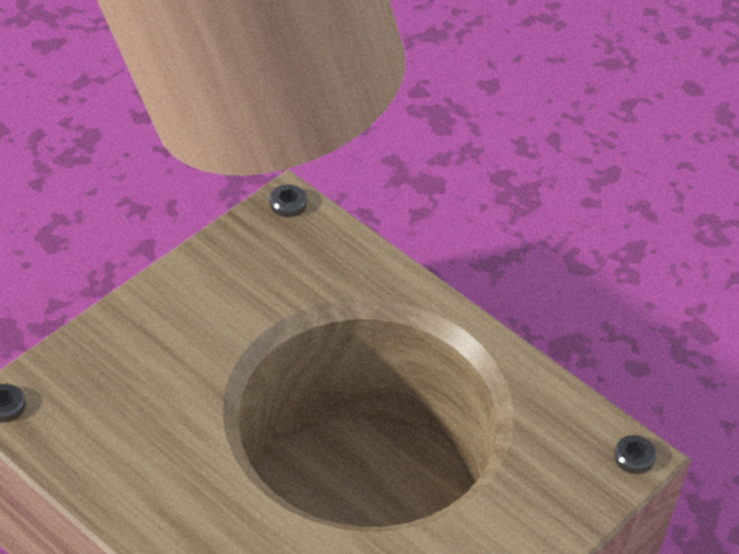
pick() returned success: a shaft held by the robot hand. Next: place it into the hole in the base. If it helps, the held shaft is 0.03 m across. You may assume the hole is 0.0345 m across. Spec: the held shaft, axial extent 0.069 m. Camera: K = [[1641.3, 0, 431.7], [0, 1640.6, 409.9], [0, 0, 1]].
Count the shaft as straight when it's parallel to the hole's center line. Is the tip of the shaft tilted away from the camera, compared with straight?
No

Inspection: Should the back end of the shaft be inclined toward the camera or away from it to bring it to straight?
The back end should be inclined 4° toward the camera.

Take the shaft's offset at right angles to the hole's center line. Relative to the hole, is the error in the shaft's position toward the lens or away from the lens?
Away from the lens

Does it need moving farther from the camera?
No.

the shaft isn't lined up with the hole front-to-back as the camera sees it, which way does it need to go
forward, toward the camera

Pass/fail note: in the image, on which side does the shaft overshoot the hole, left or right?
Left

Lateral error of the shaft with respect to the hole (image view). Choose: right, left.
Left

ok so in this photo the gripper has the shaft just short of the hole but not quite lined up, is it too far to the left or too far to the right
too far to the left

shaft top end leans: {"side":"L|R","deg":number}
{"side":"L","deg":17}
